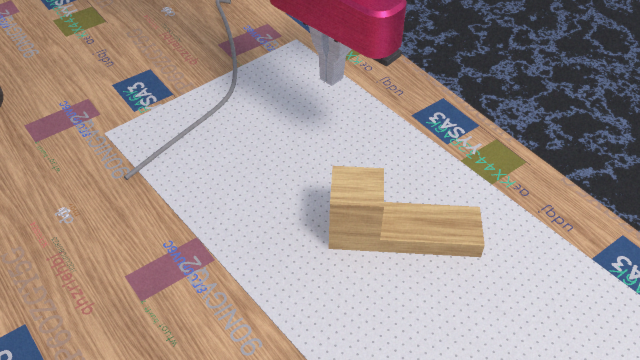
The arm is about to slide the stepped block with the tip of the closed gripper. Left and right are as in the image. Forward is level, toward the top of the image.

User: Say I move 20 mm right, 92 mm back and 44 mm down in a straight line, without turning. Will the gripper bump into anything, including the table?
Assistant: Yes.
